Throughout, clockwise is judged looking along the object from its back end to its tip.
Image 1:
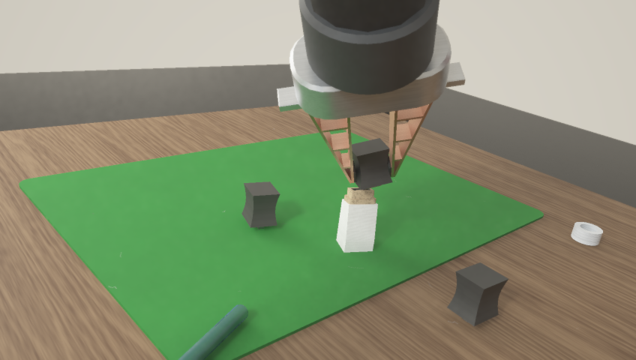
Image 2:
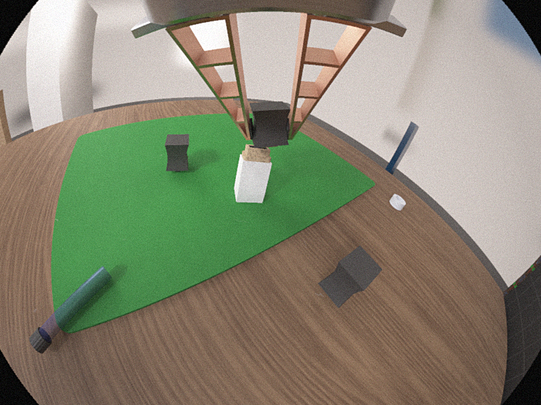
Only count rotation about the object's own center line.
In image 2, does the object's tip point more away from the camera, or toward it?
away
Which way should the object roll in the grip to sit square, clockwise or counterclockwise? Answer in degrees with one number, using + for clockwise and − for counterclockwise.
11
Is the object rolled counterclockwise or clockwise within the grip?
counterclockwise
